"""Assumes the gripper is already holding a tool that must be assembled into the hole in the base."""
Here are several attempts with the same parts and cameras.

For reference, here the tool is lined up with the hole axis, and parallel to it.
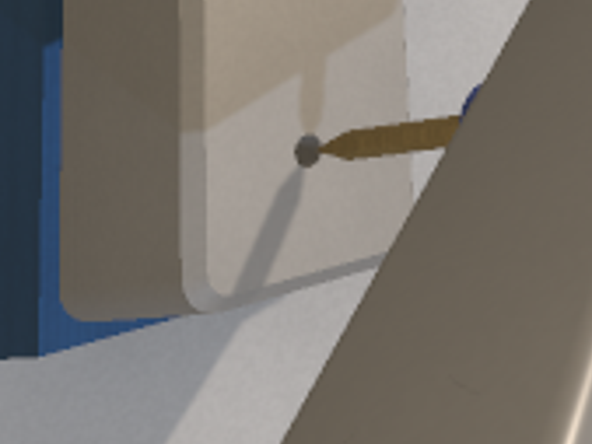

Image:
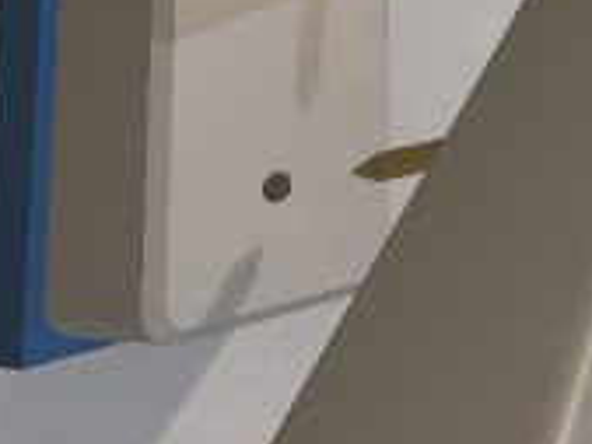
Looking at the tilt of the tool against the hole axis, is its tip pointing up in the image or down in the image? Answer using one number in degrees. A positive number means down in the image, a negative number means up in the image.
7
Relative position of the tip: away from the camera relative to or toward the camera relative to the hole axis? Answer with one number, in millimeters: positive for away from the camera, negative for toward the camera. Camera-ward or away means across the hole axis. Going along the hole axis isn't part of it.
2.4
